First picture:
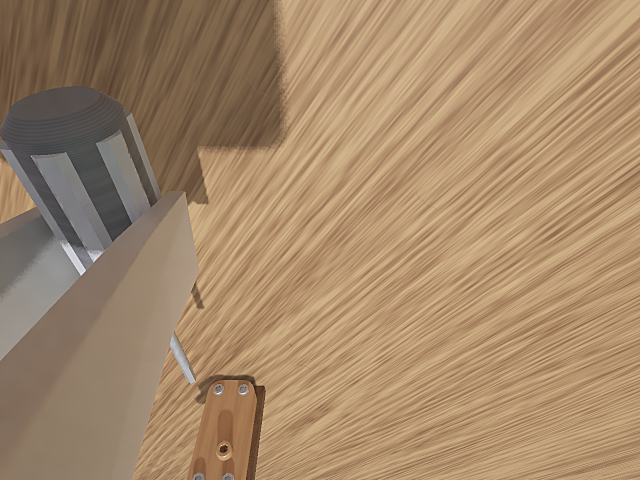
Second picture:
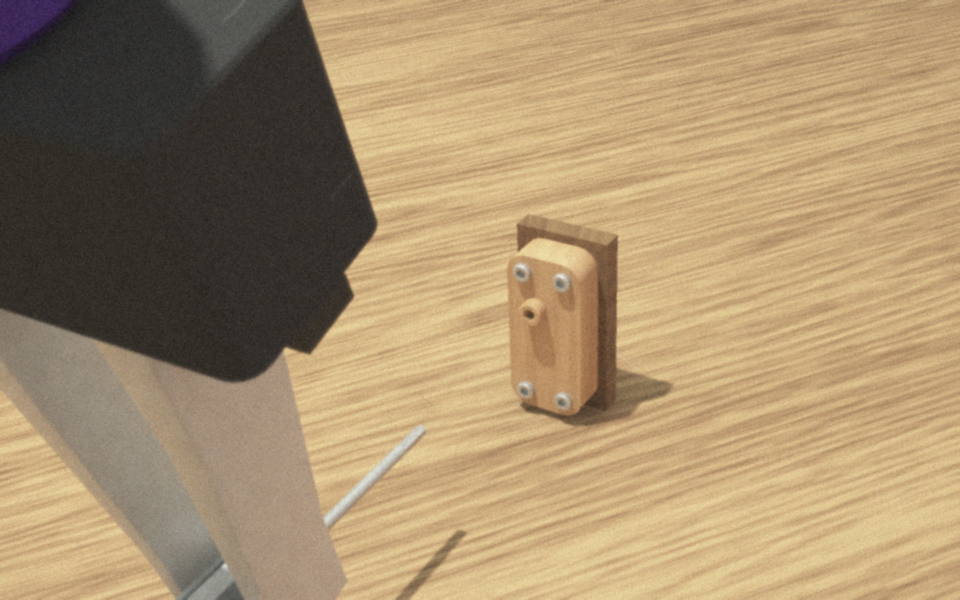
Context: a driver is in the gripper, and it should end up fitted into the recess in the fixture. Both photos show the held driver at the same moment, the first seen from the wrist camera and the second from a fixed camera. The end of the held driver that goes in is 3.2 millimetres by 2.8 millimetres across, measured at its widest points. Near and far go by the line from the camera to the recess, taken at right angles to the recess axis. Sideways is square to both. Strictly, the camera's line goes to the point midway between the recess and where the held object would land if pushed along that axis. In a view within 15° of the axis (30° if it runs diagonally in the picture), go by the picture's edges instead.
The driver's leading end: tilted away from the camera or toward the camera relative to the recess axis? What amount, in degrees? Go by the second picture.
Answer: 0 degrees
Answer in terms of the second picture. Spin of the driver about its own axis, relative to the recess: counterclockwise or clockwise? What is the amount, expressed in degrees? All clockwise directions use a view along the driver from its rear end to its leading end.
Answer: Unclear from this view: somewhere between 14 degrees clockwise and 15 degrees counterclockwise. I'd look again from closer, or from another side.
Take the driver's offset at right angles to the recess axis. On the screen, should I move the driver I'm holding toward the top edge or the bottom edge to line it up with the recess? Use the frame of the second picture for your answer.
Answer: top
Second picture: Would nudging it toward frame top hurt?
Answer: No
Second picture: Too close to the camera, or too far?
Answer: Too far.
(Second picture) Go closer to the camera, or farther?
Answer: Closer.
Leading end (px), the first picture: [192, 379]
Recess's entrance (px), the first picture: [223, 448]
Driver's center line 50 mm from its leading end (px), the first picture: [147, 287]
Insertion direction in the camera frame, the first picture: [0.02, 0.74, 0.67]
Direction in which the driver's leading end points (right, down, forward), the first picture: [0.02, 0.74, 0.67]
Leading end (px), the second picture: [421, 429]
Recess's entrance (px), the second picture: [529, 315]
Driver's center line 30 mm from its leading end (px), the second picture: [355, 495]
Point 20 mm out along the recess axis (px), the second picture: [494, 349]
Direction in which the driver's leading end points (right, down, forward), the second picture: [0.51, -0.46, 0.72]
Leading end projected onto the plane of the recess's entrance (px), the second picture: [530, 322]
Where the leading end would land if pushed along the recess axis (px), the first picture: [223, 443]
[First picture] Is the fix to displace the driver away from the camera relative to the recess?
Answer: No
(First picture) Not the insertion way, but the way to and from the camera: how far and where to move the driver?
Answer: 2.0 mm closer to the camera
